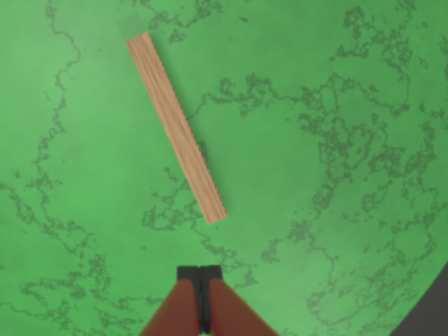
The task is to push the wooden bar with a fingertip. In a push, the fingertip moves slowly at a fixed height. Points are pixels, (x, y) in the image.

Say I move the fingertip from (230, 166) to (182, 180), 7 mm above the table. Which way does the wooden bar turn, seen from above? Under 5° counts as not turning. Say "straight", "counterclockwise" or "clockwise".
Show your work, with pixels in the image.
In the image, it goes mostly left.
The center of mass is at (179, 132).
The push's line passes below the center of mass.
Pushing left, below the center of mass, turns it clockwise.
Answer: clockwise
